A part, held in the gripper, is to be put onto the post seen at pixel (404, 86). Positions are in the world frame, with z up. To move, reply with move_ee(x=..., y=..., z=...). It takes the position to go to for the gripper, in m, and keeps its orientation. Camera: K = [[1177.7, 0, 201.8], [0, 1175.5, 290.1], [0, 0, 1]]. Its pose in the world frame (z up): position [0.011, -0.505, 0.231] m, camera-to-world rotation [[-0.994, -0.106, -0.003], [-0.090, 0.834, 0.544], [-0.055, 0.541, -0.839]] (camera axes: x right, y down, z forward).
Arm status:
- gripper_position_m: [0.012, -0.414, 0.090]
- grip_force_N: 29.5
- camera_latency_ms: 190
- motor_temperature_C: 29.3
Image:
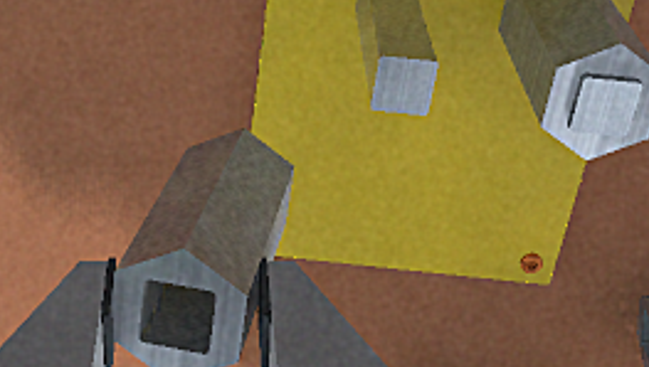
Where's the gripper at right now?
[0.012, -0.414, 0.090]
